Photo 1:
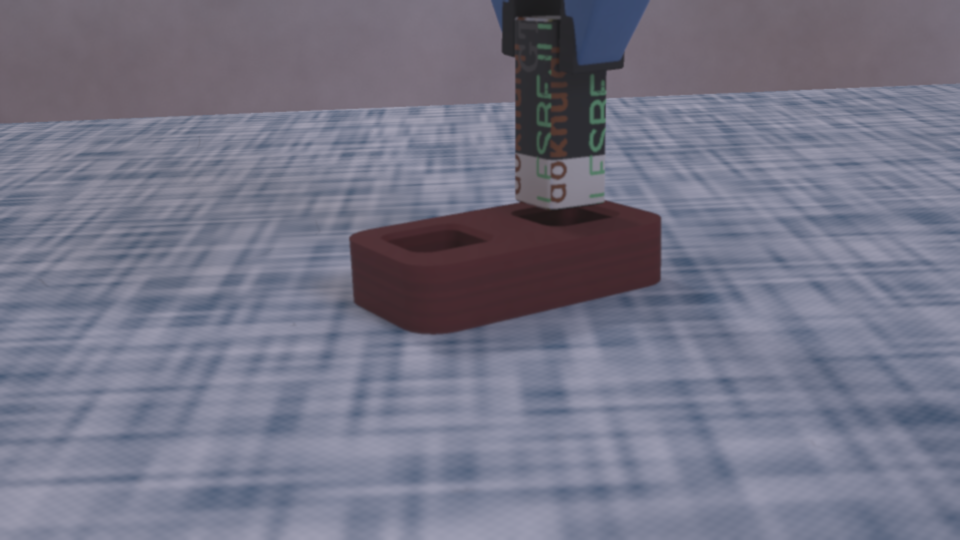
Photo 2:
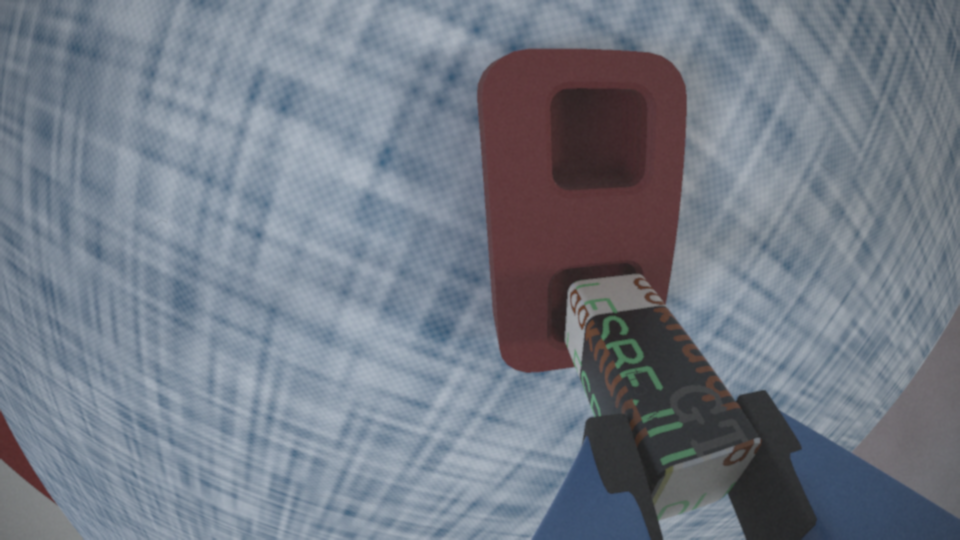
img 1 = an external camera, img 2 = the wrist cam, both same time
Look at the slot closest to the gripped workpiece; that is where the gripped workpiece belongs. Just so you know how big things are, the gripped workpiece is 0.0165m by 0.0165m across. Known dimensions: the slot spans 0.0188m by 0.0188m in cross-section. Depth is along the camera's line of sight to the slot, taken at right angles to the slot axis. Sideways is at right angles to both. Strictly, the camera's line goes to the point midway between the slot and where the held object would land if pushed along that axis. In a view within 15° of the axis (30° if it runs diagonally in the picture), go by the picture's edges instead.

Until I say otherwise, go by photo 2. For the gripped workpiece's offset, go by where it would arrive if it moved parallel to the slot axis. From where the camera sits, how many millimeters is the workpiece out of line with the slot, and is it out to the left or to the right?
1 mm, to the right
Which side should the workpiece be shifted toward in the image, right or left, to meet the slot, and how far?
Left, 1 mm
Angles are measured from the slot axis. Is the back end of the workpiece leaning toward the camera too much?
No
